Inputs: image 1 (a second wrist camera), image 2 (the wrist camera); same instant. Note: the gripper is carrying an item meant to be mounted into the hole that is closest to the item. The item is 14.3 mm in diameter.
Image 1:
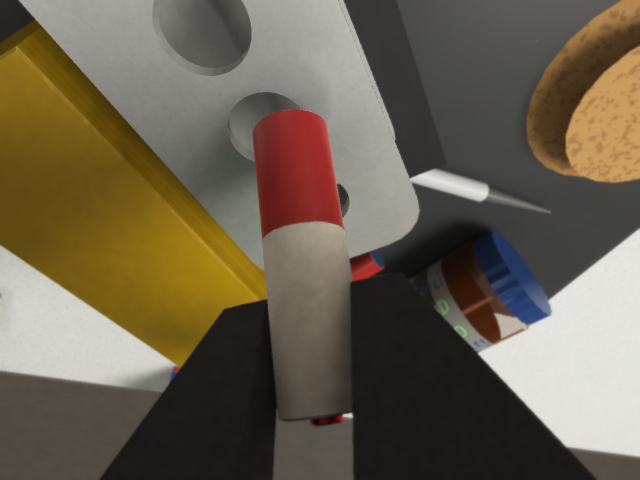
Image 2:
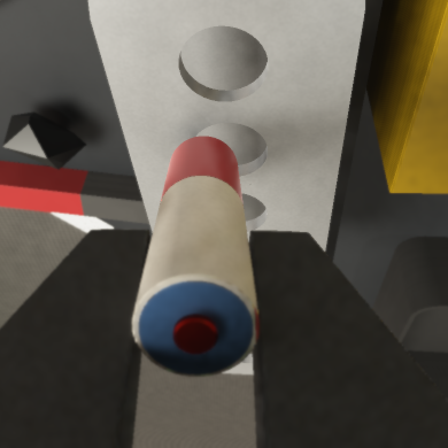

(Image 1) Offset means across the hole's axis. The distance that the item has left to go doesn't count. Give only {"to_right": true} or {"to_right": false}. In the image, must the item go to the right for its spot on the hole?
{"to_right": false}
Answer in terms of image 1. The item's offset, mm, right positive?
4.3 mm
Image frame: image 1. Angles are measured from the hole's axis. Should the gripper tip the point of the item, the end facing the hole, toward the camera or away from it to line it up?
Away from it
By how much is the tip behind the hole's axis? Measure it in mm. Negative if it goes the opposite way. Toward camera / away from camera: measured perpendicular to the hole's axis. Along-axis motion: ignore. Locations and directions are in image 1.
-2.8
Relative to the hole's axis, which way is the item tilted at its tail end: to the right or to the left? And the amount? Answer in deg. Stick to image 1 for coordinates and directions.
Right, 8 degrees
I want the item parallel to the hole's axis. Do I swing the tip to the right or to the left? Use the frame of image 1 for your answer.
Right
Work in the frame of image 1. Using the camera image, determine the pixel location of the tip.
(290, 132)
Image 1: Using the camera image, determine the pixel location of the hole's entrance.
(268, 130)
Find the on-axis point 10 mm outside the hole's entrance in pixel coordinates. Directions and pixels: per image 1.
(265, 158)
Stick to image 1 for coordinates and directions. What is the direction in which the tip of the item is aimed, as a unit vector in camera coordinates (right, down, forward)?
[-0.13, -0.93, 0.34]
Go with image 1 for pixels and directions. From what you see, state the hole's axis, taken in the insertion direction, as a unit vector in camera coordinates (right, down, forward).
[-0.05, -0.70, 0.71]
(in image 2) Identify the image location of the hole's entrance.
(229, 151)
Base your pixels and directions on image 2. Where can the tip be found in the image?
(203, 168)
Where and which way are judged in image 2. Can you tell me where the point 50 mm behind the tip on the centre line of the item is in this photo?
(195, 330)
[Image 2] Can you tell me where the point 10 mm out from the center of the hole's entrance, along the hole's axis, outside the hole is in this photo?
(226, 186)
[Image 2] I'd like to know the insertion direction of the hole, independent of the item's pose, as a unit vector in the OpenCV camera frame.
[0.09, -0.73, 0.67]
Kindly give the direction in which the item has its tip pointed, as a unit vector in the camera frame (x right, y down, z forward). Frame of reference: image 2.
[0.01, -0.37, 0.93]
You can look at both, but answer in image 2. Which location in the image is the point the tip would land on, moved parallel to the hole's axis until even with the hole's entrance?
(205, 152)
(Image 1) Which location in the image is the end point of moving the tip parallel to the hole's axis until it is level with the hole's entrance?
(290, 119)
